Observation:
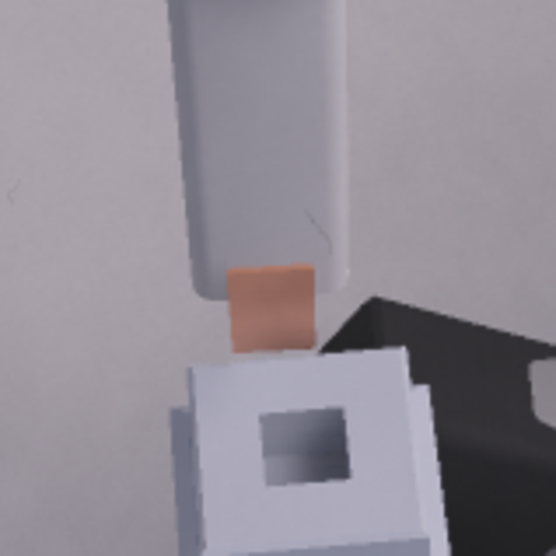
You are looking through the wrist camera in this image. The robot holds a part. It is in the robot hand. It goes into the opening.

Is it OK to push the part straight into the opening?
Not yet. Move the part 1 mm right and 2 mm to the near side. Then guide it straight in.
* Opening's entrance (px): [304, 446]
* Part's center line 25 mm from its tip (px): [258, 35]
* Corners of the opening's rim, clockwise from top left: [258, 414], [343, 406], [351, 479], [265, 487]
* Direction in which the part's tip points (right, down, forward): [0.06, 0.55, 0.83]
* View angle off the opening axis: 32°
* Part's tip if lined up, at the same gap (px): [298, 351]
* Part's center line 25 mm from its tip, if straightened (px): [248, 37]
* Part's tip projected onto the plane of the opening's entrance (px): [280, 414]
